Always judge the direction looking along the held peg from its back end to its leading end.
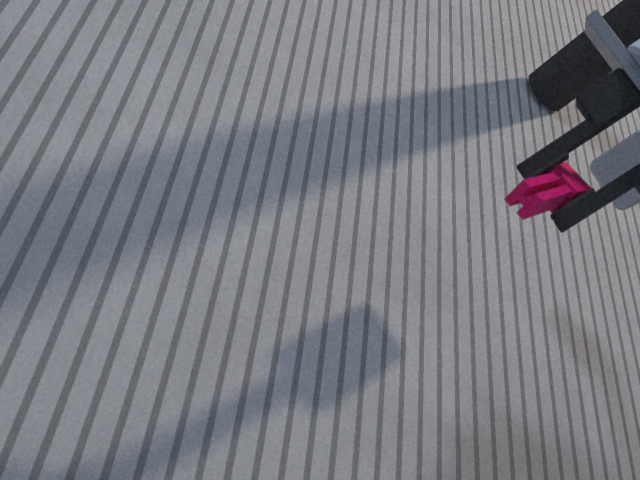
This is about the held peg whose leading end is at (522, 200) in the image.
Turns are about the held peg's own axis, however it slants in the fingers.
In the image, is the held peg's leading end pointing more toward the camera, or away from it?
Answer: toward

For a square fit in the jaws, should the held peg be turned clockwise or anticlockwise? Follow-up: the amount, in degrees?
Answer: 8.1 degrees anticlockwise

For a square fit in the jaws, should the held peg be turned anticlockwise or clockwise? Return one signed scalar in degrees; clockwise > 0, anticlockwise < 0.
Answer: -8.1
